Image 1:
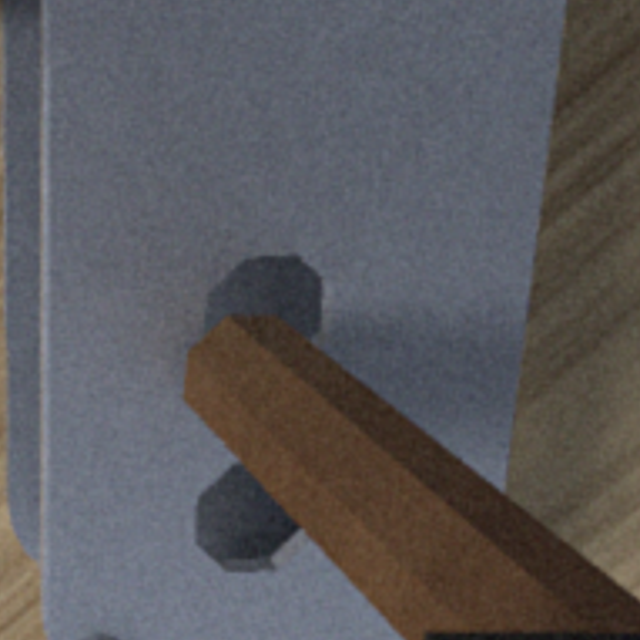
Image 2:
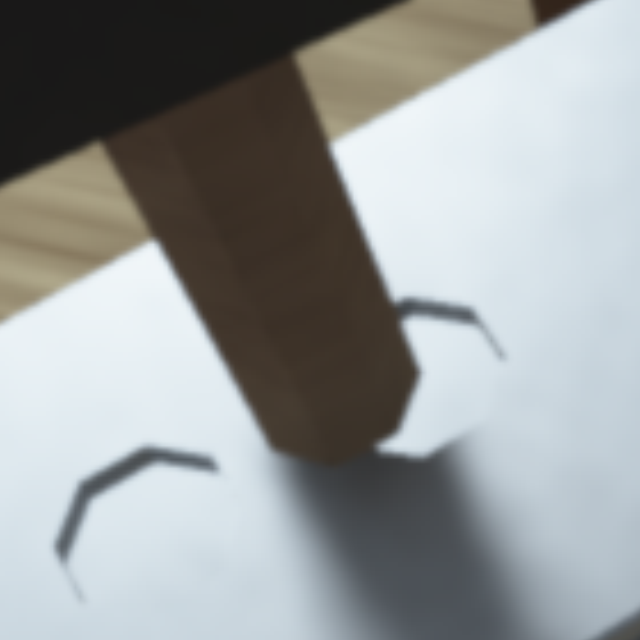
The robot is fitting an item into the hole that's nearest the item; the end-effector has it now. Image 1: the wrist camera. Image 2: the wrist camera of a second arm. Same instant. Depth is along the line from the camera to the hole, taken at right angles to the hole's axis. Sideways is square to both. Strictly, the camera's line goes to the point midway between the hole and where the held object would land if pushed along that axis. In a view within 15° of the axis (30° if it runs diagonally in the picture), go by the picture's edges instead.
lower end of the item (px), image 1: (244, 373)
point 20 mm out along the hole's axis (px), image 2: (353, 224)
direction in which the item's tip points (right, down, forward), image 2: [0.00, 0.50, 0.86]
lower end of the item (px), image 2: (333, 384)
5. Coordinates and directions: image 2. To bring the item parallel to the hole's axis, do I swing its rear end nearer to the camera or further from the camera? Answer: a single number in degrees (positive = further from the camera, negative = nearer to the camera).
5
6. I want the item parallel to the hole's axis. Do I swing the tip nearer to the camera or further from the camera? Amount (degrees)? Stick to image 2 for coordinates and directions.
nearer, 5 degrees
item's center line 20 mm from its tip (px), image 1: (334, 457)
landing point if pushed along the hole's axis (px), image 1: (242, 371)
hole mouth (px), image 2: (414, 374)
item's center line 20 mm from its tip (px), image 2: (272, 256)
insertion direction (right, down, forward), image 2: [0.04, 0.57, 0.82]
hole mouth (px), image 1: (268, 318)
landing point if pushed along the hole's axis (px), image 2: (335, 389)
